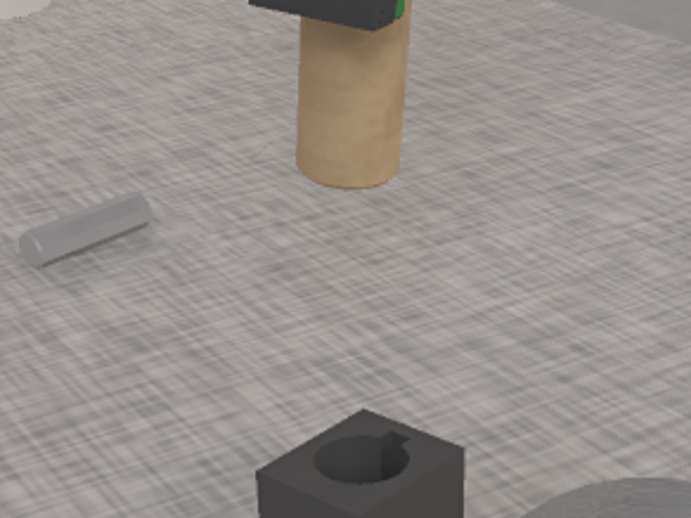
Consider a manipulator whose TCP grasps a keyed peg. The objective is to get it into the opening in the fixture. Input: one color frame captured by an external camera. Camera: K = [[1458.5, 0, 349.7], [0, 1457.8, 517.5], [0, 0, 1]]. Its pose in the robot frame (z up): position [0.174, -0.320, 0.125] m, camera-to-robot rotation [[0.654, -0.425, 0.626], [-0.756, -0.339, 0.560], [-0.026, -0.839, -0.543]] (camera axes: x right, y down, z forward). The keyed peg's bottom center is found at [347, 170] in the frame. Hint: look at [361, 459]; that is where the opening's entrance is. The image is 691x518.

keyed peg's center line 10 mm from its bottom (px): [351, 96]
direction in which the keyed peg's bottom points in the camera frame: [-0.05, 0.80, 0.60]
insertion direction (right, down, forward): [0.03, 0.84, 0.54]
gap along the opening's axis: 42 mm
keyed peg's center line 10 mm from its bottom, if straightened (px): [345, 94]
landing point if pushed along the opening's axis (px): [355, 448]
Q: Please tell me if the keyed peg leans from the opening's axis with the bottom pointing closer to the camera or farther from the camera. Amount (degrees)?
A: 4.2° farther
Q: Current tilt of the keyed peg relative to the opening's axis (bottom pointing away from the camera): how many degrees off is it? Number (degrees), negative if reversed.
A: 4.2
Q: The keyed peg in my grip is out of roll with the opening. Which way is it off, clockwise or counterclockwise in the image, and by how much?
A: Counterclockwise, by 9.8°.
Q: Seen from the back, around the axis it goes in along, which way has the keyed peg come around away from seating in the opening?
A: Counterclockwise
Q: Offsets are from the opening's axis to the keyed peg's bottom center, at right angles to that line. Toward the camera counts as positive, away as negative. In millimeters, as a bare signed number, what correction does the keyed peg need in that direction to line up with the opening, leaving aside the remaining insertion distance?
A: 3
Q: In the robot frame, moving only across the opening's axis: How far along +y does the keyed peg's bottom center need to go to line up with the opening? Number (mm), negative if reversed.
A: -3
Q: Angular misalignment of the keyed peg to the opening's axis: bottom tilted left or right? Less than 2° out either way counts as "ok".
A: left
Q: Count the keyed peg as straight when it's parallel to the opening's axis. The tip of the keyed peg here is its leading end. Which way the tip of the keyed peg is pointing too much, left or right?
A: It points too much to the left.
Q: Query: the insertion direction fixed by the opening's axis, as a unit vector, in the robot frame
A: [0.00, 0.00, -1.00]
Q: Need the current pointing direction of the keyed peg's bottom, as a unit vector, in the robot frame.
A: [0.01, 0.10, -0.99]
